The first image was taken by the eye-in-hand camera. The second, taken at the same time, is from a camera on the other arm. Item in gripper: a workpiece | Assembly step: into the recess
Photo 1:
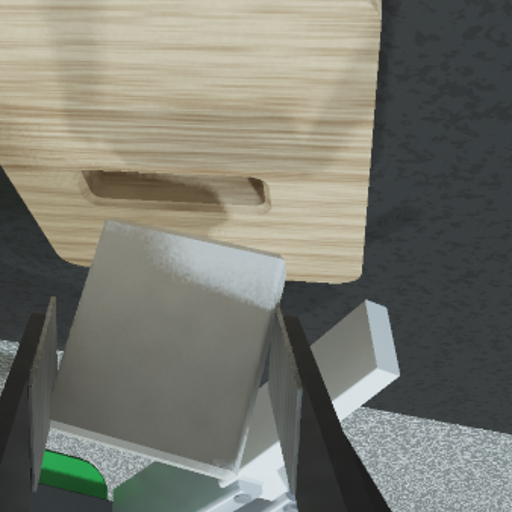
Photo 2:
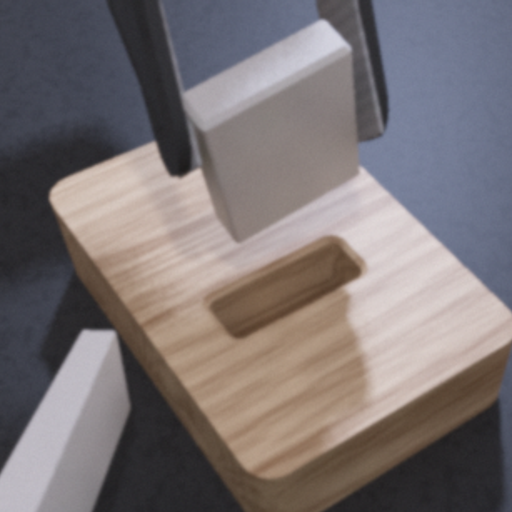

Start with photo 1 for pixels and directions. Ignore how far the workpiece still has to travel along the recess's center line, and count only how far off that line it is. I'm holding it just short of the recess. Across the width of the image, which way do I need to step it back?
To the left.

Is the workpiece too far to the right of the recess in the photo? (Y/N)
Y

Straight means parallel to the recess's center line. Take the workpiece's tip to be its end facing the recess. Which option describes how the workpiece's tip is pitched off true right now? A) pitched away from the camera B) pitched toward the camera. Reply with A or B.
B

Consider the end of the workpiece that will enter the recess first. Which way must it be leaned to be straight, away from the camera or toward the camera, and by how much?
Away from the camera, 7°

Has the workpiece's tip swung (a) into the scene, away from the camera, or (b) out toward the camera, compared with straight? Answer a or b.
b

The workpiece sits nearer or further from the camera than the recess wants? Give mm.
Nearer, 10.0 mm.

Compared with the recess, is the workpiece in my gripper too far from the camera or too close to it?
It's too close to the camera.

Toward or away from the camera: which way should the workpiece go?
Away from the camera

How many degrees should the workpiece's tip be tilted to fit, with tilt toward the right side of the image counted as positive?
-8°

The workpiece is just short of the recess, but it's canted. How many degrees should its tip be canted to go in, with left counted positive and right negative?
+8°

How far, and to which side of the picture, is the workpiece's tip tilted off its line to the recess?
8° to the right
